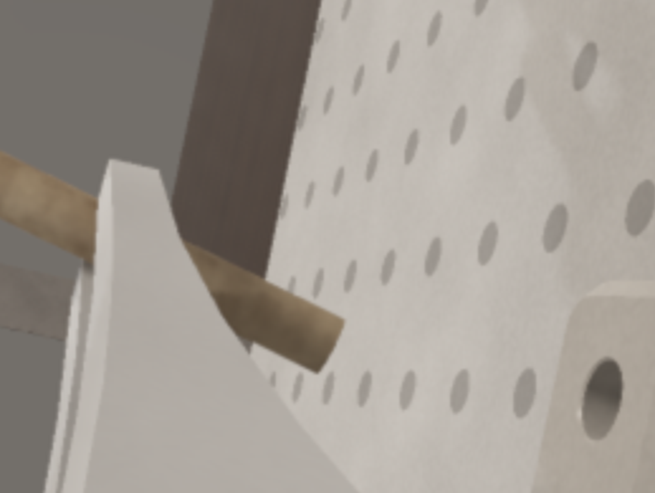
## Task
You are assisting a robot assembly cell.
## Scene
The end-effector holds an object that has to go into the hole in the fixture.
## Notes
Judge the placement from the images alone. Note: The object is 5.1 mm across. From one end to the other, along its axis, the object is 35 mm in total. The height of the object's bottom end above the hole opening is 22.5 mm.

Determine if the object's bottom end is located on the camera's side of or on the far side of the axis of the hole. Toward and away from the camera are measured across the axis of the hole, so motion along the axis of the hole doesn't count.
far side
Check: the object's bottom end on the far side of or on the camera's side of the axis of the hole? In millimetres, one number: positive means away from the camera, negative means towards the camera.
1.3
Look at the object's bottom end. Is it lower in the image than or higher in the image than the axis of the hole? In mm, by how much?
lower, 0.5 mm
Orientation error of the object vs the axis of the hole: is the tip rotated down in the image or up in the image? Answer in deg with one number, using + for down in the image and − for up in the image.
14
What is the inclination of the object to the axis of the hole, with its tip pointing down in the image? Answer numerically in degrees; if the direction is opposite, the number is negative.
14
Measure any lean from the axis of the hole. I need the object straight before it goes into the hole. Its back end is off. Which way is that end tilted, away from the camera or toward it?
Away from the camera.
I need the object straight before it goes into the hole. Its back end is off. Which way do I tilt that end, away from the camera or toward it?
Toward the camera.
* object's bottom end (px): [330, 346]
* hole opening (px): [599, 399]
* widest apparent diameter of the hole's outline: 82 px
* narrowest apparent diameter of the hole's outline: 39 px
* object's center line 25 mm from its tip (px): [55, 211]
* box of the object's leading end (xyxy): [316, 318, 345, 374]
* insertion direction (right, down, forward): [0.97, 0.21, 0.09]
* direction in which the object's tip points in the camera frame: [0.90, 0.44, -0.06]
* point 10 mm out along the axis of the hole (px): [483, 374]
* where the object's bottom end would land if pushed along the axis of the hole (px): [591, 404]
